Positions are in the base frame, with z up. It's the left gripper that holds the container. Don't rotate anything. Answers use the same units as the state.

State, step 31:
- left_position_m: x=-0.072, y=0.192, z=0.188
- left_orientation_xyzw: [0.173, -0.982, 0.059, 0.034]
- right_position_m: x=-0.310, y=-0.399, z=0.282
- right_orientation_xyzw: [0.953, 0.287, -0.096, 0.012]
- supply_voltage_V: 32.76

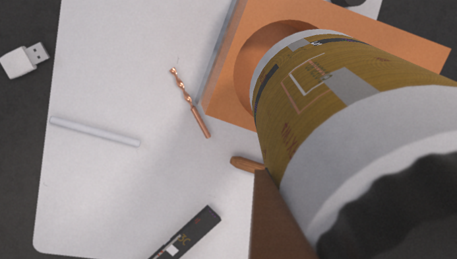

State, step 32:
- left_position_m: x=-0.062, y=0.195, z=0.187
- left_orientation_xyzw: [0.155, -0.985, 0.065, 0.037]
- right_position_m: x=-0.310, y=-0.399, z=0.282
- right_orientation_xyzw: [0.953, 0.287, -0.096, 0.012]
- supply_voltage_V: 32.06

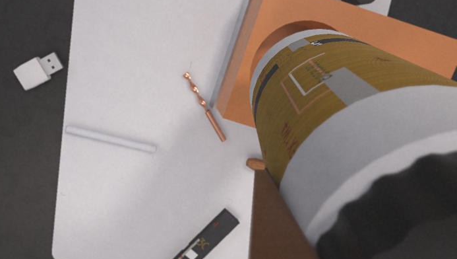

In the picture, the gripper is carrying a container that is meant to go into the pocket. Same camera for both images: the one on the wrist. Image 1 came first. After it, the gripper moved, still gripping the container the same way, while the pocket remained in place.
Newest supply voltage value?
32.06 V
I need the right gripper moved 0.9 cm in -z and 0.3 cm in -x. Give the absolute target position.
x=-0.313, y=-0.399, z=0.273
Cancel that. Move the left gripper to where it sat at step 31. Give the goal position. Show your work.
Now at x=-0.062, y=0.195, z=0.187
Move by x=-0.010, y=-0.003, z=0.001
x: -0.062 - 0.010 = -0.072
y: 0.195 - 0.003 = 0.192
z: 0.187 + 0.001 = 0.188
=> x=-0.072, y=0.192, z=0.188
